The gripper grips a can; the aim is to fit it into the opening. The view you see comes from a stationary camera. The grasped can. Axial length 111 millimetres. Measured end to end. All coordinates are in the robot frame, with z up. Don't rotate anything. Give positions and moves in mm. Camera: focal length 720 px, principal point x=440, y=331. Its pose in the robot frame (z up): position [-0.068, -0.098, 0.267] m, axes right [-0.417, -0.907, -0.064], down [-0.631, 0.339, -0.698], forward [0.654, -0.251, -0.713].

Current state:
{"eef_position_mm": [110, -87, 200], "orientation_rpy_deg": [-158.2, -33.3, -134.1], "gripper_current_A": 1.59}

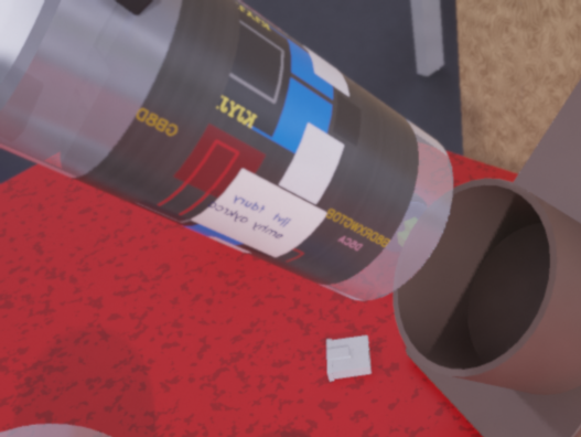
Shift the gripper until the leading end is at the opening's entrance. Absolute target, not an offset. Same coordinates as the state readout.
[92, -105, 182]
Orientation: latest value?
[-158.2, -33.3, -134.1]
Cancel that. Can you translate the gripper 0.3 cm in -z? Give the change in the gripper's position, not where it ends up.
[0, 0, -3]
